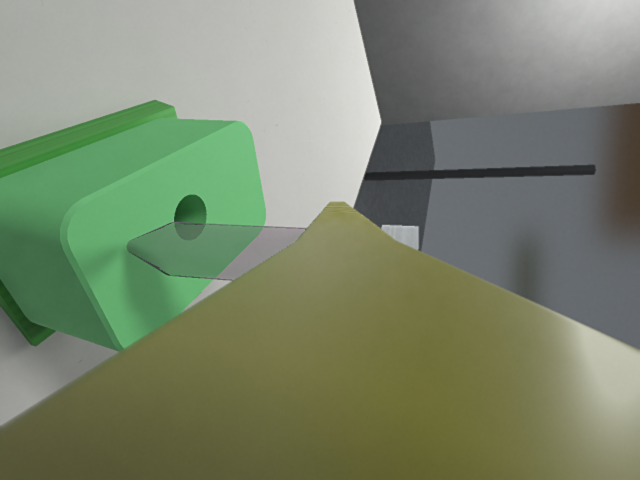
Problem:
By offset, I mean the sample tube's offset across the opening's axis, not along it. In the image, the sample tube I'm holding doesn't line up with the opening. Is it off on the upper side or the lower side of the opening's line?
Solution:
lower
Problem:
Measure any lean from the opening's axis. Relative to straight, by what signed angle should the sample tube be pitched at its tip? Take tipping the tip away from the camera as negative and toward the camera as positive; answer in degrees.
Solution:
-8°
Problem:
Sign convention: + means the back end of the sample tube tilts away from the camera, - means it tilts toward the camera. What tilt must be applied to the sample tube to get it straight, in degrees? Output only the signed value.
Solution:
-8
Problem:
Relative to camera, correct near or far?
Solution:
Far
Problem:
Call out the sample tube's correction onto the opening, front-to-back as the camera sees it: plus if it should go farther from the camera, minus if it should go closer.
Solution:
+26.5 mm
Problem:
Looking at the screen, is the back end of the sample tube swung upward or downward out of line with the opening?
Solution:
upward
